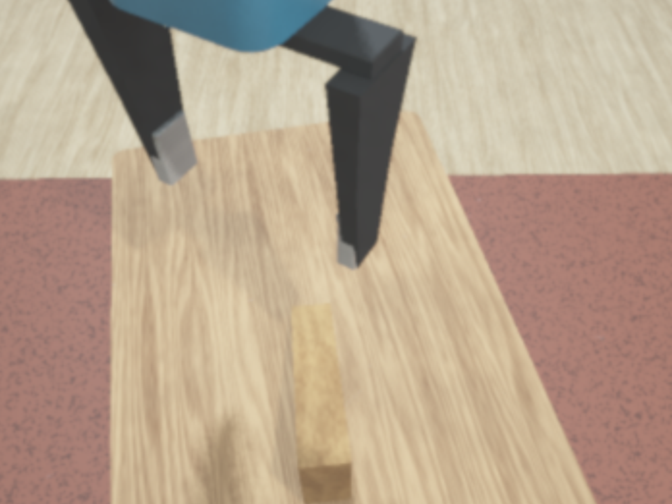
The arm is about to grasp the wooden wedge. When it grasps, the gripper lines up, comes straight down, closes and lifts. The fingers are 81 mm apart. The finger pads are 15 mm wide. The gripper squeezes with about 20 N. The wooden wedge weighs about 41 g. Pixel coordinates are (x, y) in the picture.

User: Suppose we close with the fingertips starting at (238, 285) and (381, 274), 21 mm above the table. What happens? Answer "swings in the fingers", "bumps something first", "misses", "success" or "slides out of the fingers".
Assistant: misses
